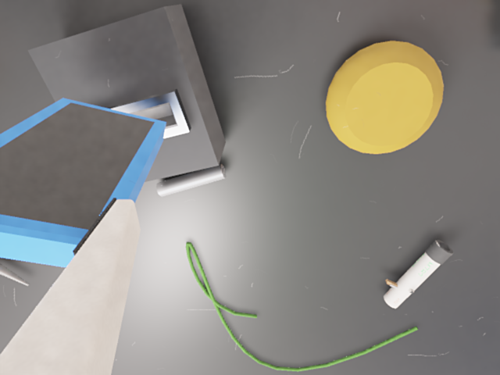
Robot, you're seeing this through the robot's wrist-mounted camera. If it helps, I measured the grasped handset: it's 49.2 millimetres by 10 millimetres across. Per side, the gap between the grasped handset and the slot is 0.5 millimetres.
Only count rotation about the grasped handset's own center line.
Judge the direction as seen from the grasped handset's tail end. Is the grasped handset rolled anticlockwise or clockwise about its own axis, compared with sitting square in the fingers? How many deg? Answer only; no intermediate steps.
clockwise, 17°
